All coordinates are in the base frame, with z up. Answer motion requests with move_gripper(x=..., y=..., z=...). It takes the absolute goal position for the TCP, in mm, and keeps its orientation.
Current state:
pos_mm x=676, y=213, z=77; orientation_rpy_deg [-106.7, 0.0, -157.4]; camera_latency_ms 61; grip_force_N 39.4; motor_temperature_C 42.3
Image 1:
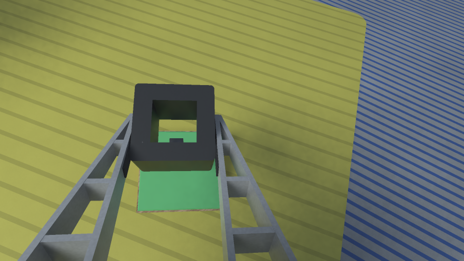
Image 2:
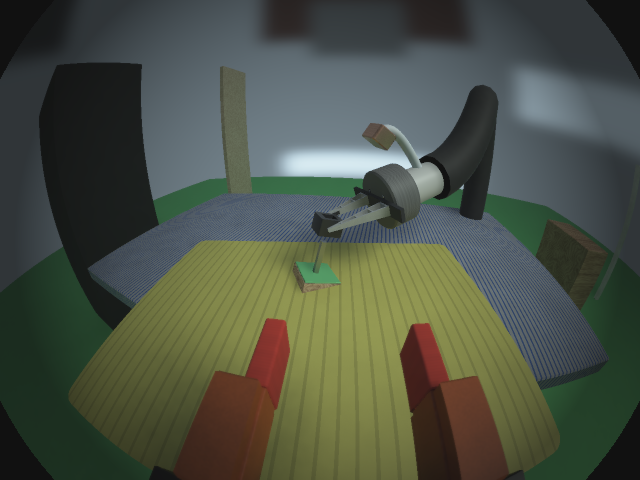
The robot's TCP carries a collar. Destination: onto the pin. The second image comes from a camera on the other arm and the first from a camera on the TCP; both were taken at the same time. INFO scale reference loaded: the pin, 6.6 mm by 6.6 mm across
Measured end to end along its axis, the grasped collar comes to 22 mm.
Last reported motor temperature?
42.3 C
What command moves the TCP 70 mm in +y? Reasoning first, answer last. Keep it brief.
Now at x=676, y=213, z=77
Move by x=0, y=70, z=0
x: 676 + 0 = 676
y: 213 + 70 = 283
z: 77 + 0 = 77
=> move_gripper(x=676, y=283, z=77)
